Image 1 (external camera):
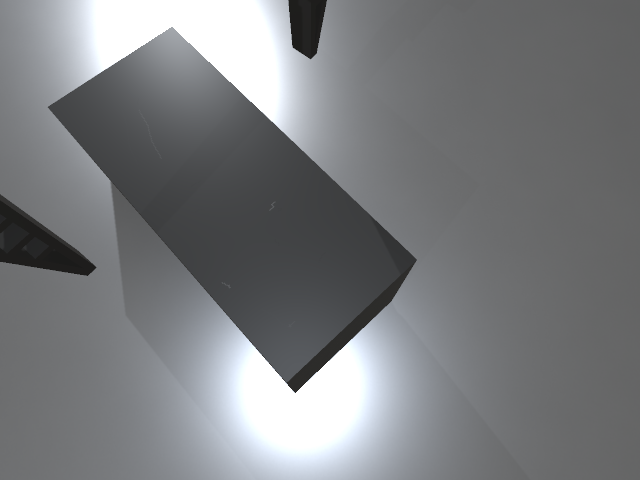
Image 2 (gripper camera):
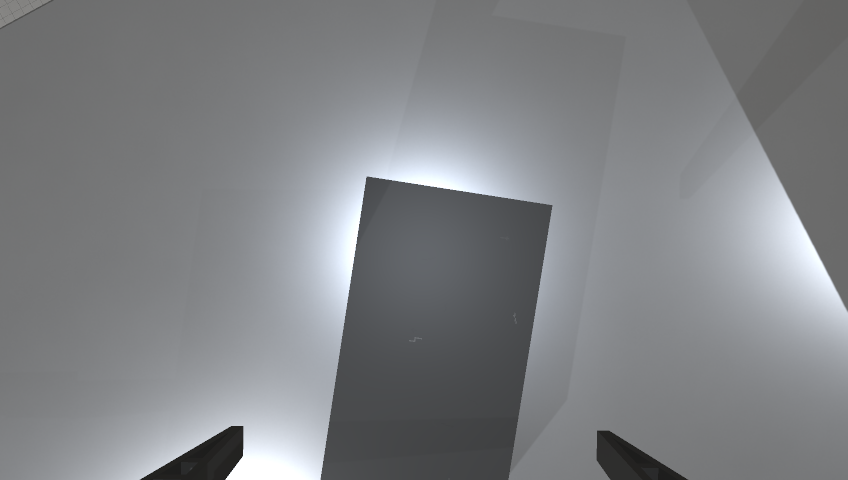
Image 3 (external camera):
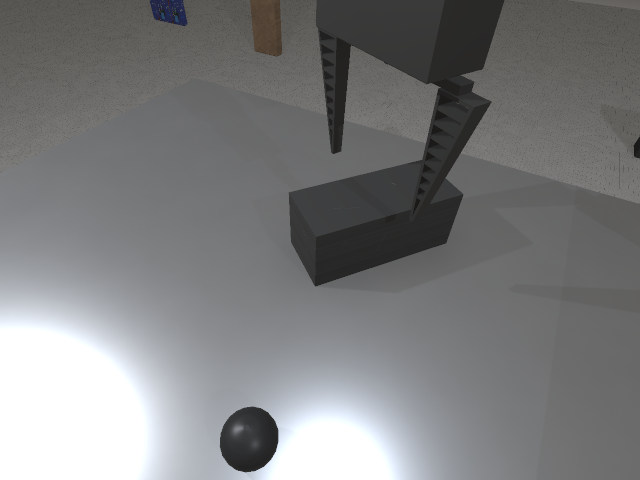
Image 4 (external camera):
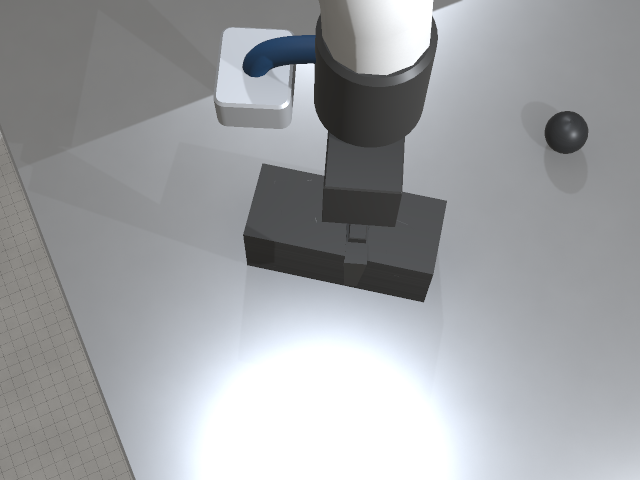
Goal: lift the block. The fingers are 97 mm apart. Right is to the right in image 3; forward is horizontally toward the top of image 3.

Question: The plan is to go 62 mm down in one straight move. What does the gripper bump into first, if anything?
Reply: Nothing
